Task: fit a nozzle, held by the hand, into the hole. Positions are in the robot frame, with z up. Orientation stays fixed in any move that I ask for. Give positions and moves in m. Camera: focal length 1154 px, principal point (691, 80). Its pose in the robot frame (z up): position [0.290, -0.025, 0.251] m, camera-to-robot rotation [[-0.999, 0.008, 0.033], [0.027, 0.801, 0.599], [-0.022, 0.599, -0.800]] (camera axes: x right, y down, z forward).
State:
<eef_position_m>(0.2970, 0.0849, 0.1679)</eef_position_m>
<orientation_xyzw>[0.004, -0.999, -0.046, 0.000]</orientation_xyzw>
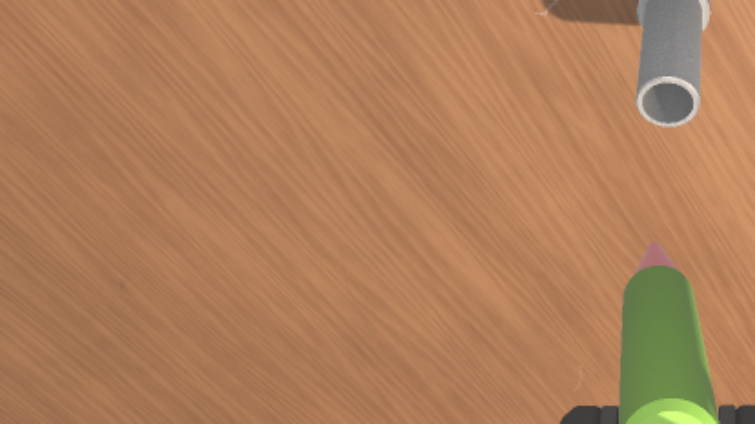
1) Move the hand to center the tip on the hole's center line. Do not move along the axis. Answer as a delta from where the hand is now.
(-0.0002, 0.0075, 0.0000)

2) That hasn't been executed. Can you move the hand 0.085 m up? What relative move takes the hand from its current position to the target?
(0.0000, 0.0000, 0.0850)
